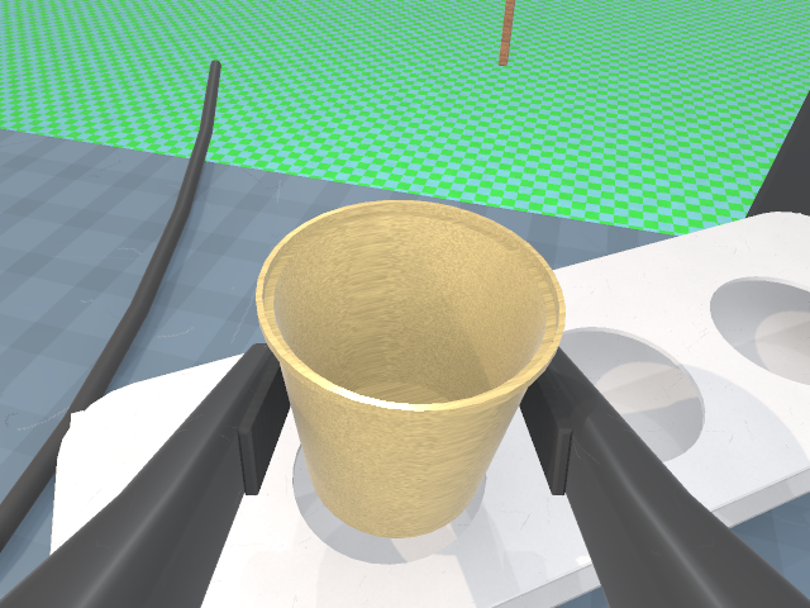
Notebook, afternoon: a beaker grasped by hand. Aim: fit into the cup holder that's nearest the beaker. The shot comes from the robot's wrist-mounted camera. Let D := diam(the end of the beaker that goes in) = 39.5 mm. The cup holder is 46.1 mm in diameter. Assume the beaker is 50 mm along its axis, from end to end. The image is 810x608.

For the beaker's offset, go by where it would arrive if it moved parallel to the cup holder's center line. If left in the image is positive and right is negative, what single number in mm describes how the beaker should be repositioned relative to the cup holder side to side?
+2 mm
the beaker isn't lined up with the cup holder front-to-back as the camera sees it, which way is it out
forward, toward the camera
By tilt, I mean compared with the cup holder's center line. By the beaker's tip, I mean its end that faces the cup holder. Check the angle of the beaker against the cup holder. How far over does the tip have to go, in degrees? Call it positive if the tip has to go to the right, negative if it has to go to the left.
+3.8°
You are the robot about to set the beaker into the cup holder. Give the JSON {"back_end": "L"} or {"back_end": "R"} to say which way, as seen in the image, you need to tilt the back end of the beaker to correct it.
{"back_end": "L"}
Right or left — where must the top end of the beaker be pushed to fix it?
It must be pushed to the left.
